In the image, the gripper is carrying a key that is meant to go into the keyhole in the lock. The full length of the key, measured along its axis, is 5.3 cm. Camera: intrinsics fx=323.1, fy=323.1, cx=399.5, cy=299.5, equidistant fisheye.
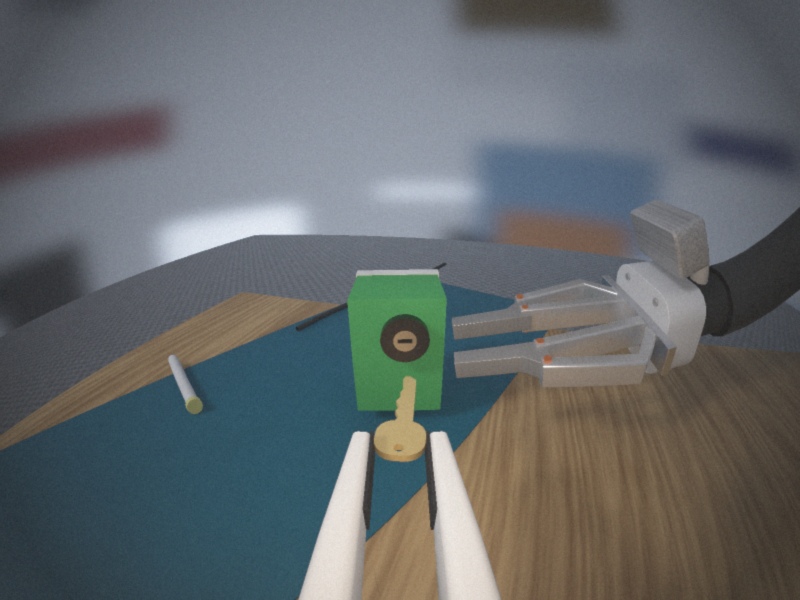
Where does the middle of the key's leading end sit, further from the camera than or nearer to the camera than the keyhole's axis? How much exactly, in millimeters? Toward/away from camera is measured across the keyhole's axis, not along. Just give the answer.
Nearer, 1.5 mm
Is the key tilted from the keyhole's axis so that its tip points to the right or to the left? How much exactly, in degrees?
Right, 5°
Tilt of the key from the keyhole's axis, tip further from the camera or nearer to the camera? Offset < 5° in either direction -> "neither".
neither
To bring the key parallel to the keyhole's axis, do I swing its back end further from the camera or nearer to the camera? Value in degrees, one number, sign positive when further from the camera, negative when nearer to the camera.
1
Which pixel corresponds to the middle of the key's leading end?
[408, 378]
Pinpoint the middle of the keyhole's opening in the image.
[405, 341]
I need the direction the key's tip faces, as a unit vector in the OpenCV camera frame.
[0.09, -0.34, 0.94]
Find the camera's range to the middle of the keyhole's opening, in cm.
19.9 cm
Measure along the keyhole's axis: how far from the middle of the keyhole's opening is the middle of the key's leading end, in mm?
41.9 mm
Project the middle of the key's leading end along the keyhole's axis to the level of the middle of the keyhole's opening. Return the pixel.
[406, 339]
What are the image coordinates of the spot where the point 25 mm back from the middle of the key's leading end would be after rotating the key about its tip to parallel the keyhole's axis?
[409, 411]
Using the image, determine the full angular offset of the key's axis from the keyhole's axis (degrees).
5°
